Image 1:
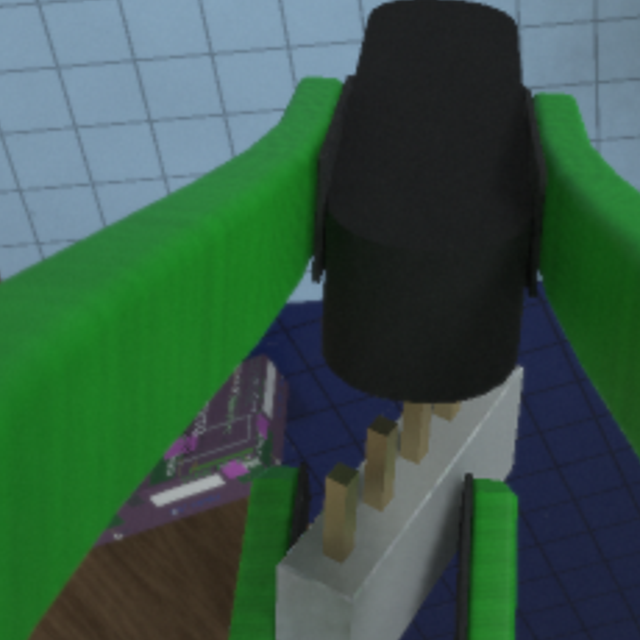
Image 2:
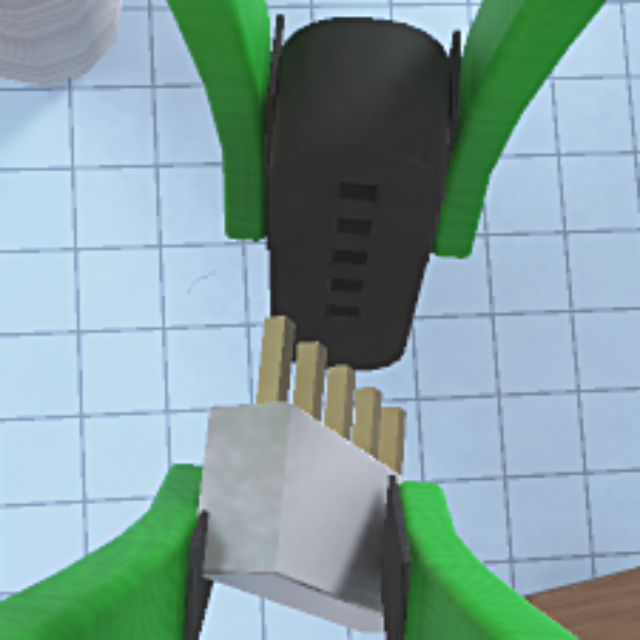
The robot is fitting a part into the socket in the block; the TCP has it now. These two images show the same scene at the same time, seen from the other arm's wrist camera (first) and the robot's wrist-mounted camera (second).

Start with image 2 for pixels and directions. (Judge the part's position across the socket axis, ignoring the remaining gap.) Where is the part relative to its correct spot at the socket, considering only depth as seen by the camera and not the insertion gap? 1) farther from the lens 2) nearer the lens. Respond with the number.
2
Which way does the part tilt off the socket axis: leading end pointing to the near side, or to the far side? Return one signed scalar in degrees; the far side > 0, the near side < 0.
-3
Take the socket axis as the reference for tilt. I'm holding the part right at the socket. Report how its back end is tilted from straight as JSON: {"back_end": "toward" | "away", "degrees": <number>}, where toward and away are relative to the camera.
{"back_end": "away", "degrees": 3}
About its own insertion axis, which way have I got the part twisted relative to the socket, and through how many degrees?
Counterclockwise, through 26 degrees.
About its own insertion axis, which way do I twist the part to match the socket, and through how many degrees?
Clockwise, through 26 degrees.
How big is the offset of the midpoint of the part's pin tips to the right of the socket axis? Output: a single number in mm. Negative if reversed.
0
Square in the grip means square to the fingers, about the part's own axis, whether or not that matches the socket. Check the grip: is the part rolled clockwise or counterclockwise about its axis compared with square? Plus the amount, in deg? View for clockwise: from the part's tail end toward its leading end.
counterclockwise, 26°
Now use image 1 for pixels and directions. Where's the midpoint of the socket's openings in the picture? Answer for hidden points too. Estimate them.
x=428, y=253
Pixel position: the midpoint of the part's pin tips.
x=419, y=381
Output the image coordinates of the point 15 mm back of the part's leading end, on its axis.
x=411, y=486
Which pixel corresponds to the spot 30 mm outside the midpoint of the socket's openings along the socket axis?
x=412, y=478
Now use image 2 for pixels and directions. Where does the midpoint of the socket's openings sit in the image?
x=349, y=260
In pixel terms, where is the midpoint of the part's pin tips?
x=342, y=369
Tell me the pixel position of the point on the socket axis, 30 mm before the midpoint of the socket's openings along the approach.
x=332, y=502
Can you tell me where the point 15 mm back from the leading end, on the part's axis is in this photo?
x=332, y=498
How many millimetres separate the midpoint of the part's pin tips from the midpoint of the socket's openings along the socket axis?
15 mm
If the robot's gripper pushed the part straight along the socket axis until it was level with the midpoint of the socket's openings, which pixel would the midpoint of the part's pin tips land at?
x=350, y=251
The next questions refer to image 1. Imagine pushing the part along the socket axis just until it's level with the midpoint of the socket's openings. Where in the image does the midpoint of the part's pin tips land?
x=427, y=265
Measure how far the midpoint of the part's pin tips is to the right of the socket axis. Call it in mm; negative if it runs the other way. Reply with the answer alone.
0
